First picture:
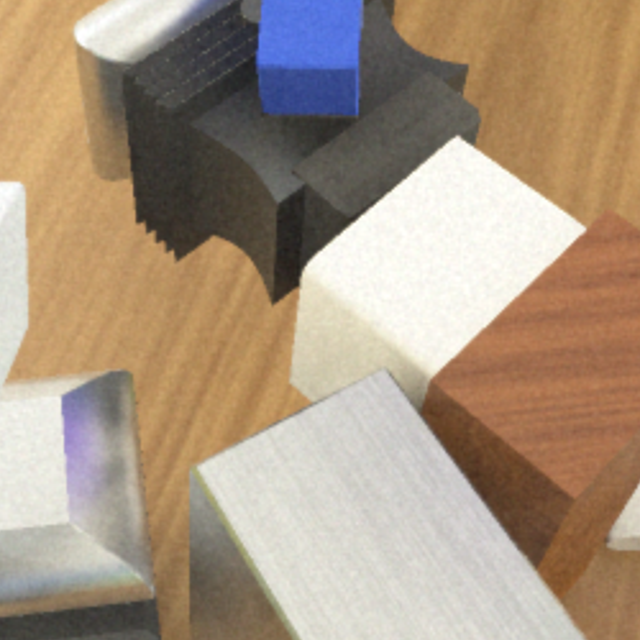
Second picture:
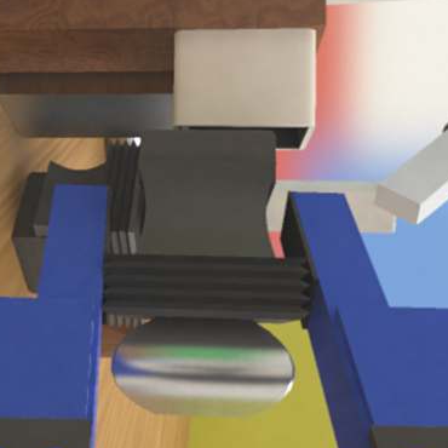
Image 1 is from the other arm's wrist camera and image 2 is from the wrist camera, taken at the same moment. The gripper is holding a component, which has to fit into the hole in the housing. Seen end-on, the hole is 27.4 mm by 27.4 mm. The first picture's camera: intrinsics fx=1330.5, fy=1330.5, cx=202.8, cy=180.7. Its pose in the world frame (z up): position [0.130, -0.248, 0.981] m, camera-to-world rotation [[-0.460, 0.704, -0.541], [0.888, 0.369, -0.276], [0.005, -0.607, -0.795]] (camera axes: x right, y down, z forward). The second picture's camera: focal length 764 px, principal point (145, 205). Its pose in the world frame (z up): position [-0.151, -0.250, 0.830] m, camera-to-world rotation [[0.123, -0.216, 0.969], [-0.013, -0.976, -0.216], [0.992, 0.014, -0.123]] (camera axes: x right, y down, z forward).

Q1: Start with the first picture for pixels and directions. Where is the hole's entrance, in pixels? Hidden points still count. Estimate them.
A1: (372, 263)

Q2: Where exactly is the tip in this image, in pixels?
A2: (407, 221)

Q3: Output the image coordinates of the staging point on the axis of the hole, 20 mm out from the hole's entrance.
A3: (266, 179)

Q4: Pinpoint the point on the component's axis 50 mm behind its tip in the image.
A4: (186, 30)

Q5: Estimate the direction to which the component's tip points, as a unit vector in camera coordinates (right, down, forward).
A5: [0.65, 0.61, -0.46]

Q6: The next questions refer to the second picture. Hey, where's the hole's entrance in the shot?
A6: (242, 138)

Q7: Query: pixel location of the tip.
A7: (208, 145)

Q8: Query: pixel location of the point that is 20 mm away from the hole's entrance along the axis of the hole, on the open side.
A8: (241, 223)

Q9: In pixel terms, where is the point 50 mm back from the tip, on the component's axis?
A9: (203, 380)

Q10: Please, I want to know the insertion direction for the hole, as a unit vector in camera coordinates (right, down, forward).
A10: [0.03, -0.99, 0.10]

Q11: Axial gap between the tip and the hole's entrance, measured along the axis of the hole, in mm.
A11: 4.2 mm

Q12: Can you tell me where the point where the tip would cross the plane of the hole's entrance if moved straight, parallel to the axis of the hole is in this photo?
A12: (208, 126)

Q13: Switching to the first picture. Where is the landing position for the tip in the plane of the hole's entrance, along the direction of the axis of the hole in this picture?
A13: (429, 237)

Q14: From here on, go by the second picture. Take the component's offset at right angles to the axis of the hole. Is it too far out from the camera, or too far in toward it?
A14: Too far in toward the camera, 13.5 mm.

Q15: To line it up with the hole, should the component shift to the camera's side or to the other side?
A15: the other side

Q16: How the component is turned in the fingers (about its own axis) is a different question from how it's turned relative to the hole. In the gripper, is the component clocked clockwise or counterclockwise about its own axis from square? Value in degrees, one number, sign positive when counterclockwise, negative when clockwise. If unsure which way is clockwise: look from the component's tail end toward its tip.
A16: 7.1

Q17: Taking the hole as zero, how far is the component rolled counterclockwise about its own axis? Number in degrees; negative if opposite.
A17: -1.6

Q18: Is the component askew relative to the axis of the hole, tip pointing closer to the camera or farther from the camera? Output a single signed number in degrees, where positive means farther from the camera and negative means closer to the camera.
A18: 3.9

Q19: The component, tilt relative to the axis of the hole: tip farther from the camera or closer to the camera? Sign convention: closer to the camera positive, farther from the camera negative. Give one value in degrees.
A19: -3.9

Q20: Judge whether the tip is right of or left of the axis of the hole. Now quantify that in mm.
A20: Left, 7.7 mm

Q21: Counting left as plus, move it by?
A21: -7.7 mm
